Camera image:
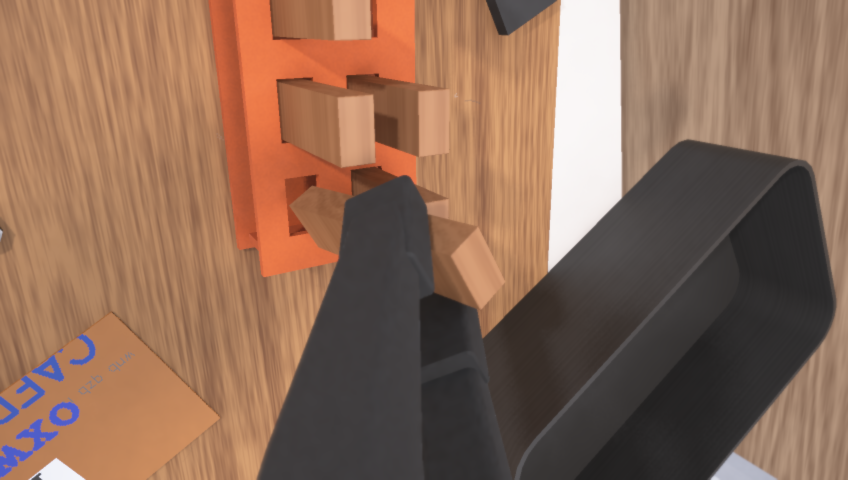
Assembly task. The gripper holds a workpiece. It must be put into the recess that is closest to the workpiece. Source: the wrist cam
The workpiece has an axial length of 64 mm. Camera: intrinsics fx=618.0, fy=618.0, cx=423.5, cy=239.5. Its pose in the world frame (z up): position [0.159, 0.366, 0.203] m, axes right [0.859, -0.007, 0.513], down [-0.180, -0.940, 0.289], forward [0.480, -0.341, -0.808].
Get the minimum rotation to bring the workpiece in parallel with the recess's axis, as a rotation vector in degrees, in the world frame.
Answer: [4, -9, 0]
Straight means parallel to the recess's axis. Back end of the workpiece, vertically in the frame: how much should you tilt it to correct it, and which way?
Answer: 4.2°, down
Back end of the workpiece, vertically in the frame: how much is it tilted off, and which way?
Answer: 4.2°, up
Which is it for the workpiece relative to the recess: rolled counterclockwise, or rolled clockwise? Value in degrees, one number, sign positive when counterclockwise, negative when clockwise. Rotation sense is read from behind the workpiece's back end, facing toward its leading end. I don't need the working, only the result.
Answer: 29.2
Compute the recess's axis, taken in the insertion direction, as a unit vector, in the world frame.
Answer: [0.00, 0.00, -1.00]
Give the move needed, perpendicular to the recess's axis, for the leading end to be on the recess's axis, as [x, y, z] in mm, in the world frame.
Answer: [0.2, 1.0, 0.0]
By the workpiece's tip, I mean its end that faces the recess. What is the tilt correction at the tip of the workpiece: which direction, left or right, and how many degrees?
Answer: Right, 9.0°
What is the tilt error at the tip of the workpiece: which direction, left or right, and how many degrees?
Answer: Left, 9.0°
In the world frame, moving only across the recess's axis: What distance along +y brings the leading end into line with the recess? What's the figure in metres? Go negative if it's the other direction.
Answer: 0.0010
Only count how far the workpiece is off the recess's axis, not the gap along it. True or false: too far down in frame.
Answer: True
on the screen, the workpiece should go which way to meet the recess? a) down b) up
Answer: b
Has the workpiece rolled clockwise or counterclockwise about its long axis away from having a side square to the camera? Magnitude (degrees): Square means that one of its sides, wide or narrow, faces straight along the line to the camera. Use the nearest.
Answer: Clockwise, 34.0°
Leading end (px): (315, 216)
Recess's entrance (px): (304, 205)
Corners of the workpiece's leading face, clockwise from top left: (288, 205), (311, 185), (339, 227), (318, 247)
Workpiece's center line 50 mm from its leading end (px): (434, 254)
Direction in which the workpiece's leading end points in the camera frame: [-0.64, -0.19, 0.75]
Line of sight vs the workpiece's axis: 31.6°
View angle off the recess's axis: 25.1°
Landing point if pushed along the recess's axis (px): (303, 209)
